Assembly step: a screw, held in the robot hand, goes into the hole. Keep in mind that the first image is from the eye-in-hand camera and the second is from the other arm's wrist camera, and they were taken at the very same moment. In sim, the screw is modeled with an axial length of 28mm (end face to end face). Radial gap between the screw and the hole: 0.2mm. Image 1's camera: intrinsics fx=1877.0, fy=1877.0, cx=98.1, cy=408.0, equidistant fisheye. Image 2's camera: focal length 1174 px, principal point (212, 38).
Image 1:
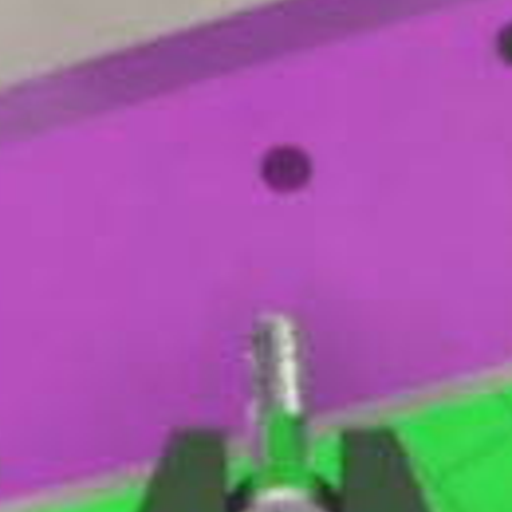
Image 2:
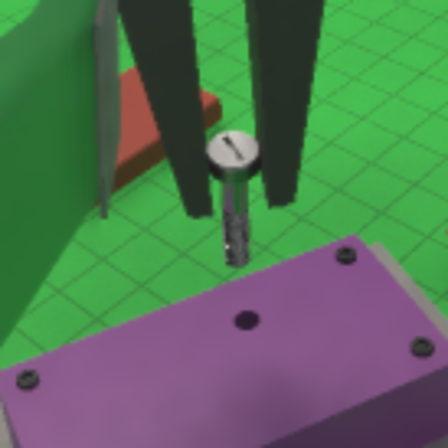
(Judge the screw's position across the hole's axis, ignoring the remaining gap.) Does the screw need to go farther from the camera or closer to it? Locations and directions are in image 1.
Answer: Closer to the camera, by 7 mm.
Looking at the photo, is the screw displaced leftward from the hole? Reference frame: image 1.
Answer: Yes
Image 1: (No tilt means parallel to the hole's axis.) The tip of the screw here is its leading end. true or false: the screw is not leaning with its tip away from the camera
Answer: true
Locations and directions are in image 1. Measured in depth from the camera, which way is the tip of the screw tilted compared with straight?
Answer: Toward the camera
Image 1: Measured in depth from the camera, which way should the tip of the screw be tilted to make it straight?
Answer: Away from the camera
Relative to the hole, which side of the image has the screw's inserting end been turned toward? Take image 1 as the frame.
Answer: Left
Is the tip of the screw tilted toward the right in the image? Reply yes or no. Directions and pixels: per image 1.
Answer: no
